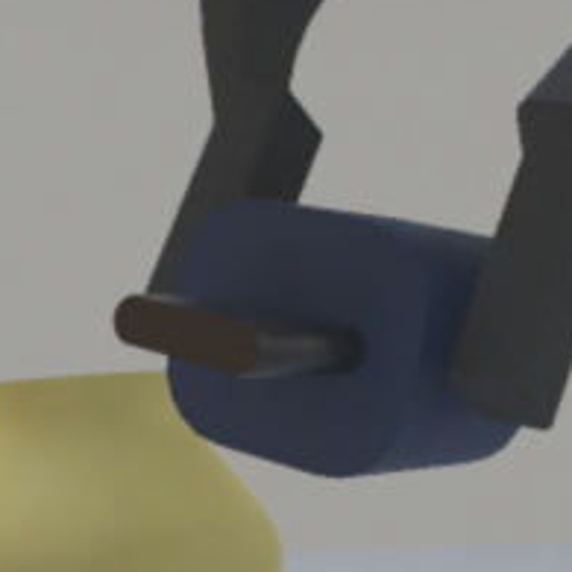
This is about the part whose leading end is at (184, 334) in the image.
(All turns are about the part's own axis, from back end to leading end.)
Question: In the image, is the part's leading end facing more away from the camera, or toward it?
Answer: toward
